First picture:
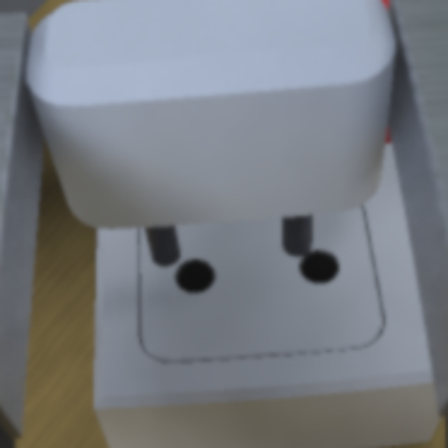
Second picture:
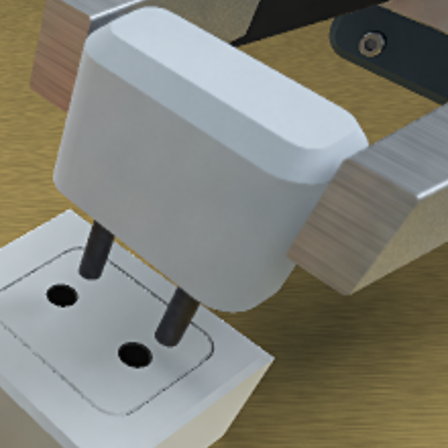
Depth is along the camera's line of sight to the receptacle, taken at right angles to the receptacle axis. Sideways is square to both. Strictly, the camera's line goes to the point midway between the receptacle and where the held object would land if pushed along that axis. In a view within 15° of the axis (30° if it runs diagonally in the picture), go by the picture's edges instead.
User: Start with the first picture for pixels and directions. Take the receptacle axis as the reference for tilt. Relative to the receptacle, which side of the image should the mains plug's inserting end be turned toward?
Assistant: Left

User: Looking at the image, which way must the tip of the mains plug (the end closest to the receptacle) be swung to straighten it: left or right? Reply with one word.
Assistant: left

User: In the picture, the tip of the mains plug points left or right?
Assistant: right

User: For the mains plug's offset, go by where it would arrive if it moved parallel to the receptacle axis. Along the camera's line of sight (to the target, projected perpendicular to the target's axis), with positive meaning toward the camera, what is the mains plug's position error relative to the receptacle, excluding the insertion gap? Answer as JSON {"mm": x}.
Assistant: {"mm": 1}

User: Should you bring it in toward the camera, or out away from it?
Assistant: Out away from it

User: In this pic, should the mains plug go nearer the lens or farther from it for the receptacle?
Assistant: Farther

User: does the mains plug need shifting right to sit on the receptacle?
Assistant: yes
